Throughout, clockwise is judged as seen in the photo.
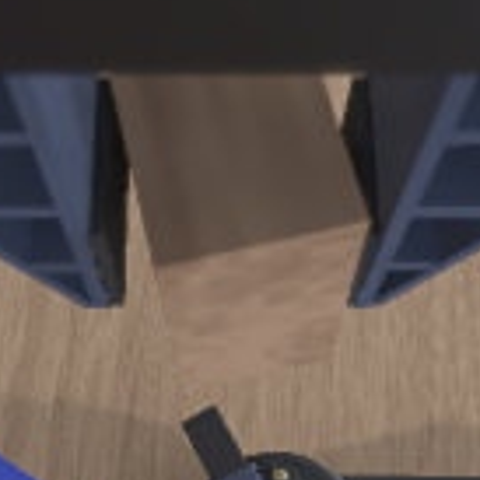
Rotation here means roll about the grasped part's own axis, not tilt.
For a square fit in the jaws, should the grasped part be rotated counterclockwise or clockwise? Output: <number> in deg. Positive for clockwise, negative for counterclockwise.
13
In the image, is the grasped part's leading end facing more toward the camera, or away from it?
away
